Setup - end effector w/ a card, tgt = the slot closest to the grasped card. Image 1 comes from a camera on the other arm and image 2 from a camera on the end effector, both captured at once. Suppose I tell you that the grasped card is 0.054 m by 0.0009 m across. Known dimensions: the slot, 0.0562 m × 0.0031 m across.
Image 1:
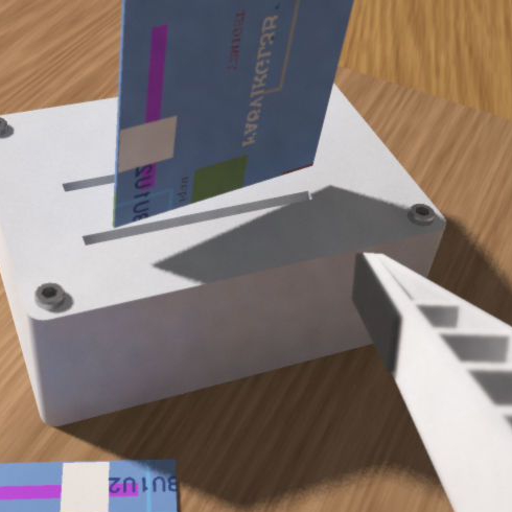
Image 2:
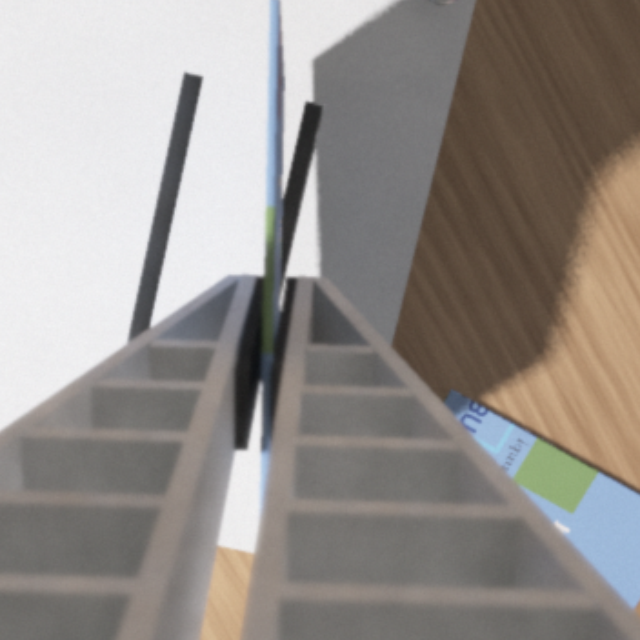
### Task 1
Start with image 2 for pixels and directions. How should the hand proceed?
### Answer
Swing the card's rear end 3° down in the image, pivoting on its leading end. Roll it 12° clockwise, as seen from its rear end. Shift the card 3.7 mm down in the image. Then guide it straight in.
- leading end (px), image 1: [218, 194]
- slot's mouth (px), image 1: [201, 216]
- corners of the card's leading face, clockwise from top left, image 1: [118, 224], [305, 165], [308, 167], [120, 227]
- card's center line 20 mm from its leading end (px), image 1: [229, 121]
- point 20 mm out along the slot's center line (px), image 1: [207, 147]
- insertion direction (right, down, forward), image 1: [-0.06, 0.69, 0.72]
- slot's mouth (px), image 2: [274, 279]
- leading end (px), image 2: [278, 259]
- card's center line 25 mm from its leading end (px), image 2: [276, 271]
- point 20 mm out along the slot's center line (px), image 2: [271, 297]
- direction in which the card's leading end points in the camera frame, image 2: [-0.04, -0.11, 0.99]
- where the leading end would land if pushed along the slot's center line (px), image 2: [279, 255]
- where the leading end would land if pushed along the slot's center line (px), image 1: [216, 213]
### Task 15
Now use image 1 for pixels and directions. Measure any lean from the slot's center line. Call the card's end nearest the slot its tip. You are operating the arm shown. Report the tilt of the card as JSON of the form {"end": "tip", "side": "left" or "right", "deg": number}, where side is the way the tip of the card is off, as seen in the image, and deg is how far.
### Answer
{"end": "tip", "side": "left", "deg": 3}
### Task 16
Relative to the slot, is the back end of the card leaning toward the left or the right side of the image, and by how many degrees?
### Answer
Toward the right side, 3 degrees
